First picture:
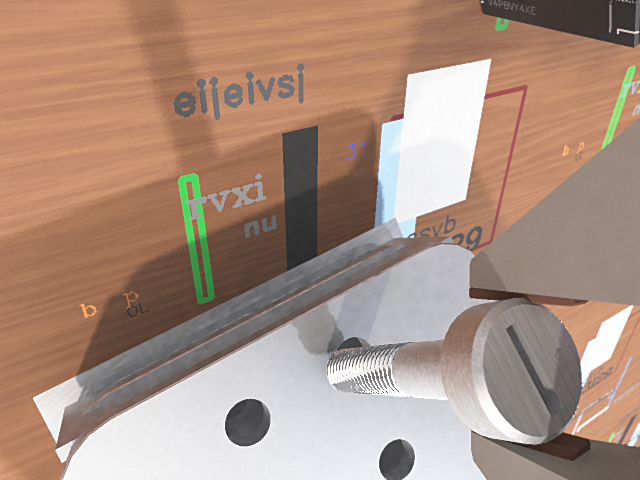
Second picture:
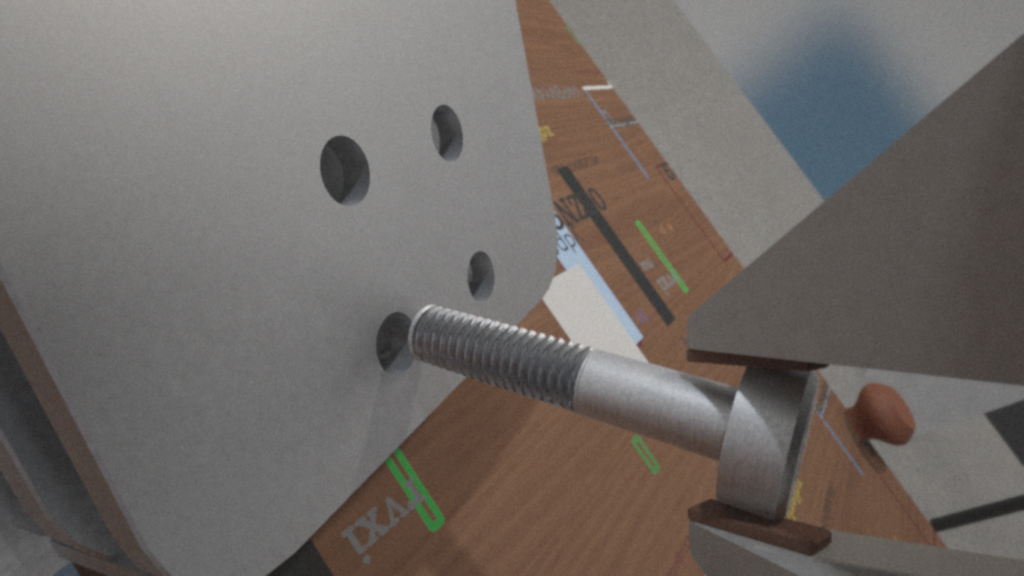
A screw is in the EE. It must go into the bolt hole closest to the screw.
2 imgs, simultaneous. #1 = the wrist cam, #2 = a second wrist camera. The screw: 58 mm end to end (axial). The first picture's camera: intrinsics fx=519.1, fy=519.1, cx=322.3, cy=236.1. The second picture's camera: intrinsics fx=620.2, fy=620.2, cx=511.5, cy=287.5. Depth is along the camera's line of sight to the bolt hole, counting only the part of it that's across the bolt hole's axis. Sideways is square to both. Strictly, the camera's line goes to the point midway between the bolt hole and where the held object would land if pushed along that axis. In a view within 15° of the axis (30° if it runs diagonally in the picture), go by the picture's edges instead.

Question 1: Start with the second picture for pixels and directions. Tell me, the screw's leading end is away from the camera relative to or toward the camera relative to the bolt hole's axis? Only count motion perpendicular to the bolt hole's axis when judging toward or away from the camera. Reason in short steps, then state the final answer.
The second picture: leading end at (425, 332), bolt hole at (397, 343)
The first picture: leading end at (344, 370), bolt hole at (354, 358)
Let g be the gap along the axis, d the offset away from the second picture's camera, and s the offset downward in the second picture
s ≈ -2.1 mm
In the second picture it looks 4.6 mm out along the axis: 0.78 g + 0.63 d + 0.01 s = 4.6
In the first picture it looks -1.1 mm out along the axis: 0.49 g - 0.81 d - 0.32 s = -1.1
Solving: g = 2.8 mm, d = 3.9 mm
Answer: Away

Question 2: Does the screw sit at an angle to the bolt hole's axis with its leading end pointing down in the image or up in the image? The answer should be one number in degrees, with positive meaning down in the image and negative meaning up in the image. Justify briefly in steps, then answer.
Leading end at (425, 332)
50 mm back along its center line: (732, 425)
If it were straight, that would be at (741, 340)
The difference has a component of 85.5 px down in the image
At about 7.88 px/mm, that's 85.5 / 7.88 = 10.9 mm
Its tail end leans asin(10.9 / 50) = 13° that way, so its leading end points up in the image
Answer: -13

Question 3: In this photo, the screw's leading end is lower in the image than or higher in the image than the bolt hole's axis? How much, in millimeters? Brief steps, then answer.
Leading end at (425, 332), bolt hole at (397, 343)
Gap along the axis ≈ 2.8 mm
Pushed straight in, it lands at (412, 331)
Its miss has a component of 12.5 px up in the image
Scale that way ≈ 6.04 px/mm
Offset = 12.5 / 6.04 = 2.1 mm
Answer: Higher, 2.1 mm
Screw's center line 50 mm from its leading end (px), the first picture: (491, 368)
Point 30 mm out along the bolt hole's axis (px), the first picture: (426, 390)
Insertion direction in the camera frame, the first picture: [-0.39, 0.02, 0.92]
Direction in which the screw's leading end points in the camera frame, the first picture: [-0.39, 0.23, 0.89]
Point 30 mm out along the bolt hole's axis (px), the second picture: (565, 350)
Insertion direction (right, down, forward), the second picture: [-0.88, 0.01, 0.48]
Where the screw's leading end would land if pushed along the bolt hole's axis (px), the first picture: (339, 367)
